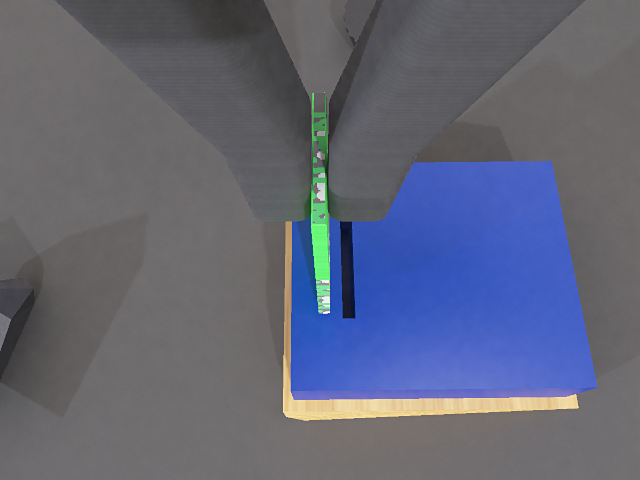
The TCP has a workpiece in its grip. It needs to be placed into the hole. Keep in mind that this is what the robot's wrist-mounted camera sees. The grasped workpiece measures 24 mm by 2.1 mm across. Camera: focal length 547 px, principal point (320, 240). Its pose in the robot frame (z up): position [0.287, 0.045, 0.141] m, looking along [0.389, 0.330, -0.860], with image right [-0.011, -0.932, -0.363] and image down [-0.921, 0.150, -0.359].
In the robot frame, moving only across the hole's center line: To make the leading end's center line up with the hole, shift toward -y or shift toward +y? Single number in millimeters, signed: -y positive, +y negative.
4
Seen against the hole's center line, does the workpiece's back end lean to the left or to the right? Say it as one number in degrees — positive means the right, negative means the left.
-2
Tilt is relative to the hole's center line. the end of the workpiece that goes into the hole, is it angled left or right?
right
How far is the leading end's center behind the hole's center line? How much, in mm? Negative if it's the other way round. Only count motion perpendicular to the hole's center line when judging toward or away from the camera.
0
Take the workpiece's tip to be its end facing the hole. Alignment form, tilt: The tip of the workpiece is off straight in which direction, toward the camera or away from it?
The tip is off straight by 6° toward the camera.
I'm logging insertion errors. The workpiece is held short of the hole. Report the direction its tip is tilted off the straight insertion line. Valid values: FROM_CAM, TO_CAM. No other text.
TO_CAM
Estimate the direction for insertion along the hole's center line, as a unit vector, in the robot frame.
[0.00, 0.36, -0.93]
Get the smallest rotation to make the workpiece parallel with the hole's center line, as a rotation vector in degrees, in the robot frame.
[2, -6, -2]
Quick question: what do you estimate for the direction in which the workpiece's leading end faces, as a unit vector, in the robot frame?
[-0.11, 0.33, -0.94]
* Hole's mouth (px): (347, 258)
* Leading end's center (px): (324, 255)
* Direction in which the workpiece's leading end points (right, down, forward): [0.03, 0.49, 0.87]
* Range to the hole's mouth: 10.8 cm
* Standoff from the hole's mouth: 1 mm
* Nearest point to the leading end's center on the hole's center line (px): (347, 255)
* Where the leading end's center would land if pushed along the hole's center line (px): (324, 258)
